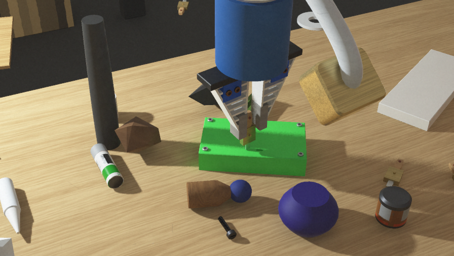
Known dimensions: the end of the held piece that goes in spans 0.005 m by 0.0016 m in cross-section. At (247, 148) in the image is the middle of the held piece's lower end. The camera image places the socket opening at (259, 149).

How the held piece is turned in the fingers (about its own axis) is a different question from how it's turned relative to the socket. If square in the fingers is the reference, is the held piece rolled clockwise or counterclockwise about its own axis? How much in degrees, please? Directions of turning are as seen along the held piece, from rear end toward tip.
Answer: Unclear from this view: somewhere between 9 deg clockwise and 57 deg counterclockwise. A closer look or another angle would help.
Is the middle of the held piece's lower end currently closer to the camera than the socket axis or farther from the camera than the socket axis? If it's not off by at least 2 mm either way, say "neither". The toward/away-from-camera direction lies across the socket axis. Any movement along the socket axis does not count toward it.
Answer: neither
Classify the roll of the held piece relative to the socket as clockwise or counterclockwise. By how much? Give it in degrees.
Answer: Hard to tell from this view: somewhere between 1 deg clockwise and 65 deg counterclockwise. A closer look or another angle would help.
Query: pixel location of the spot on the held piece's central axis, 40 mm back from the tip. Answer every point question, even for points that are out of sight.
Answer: (247, 112)
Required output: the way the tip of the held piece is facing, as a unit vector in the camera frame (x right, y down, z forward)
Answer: [0.02, 0.78, 0.63]
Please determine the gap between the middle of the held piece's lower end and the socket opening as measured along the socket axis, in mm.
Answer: 1 mm
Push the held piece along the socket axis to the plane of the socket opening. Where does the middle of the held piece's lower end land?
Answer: (247, 149)
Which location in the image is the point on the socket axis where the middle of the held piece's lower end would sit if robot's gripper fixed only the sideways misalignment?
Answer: (259, 149)
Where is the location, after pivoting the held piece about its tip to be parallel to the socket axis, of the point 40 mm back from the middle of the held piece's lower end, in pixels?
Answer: (249, 111)
